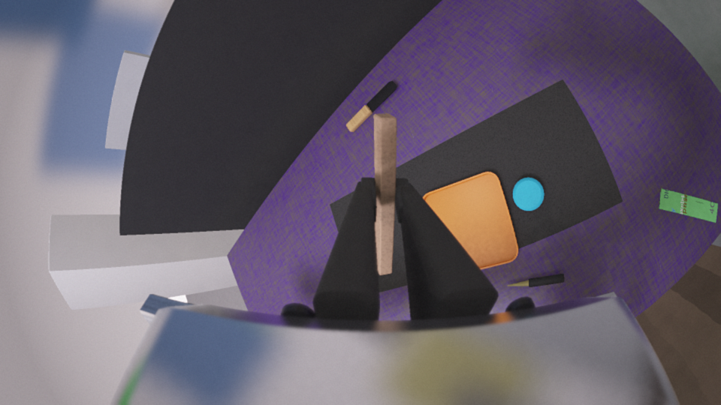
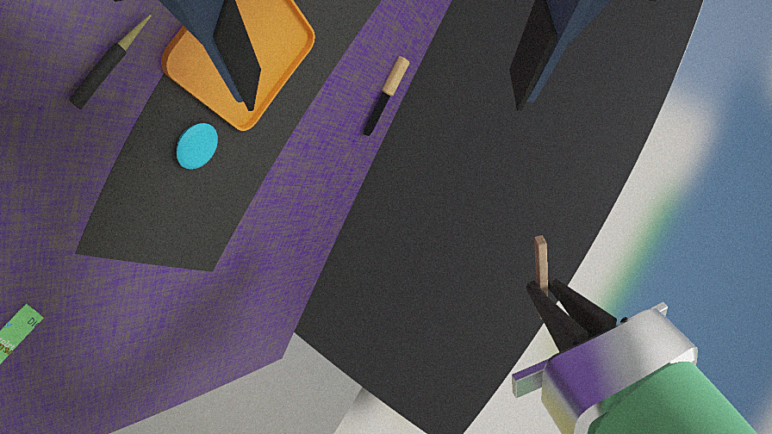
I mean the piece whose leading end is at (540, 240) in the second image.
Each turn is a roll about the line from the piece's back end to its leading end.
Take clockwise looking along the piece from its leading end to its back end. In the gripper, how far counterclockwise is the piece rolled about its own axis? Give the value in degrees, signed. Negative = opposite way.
-12
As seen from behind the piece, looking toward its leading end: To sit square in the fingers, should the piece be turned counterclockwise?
no
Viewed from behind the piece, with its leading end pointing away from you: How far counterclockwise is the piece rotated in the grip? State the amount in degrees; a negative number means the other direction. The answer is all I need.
+12
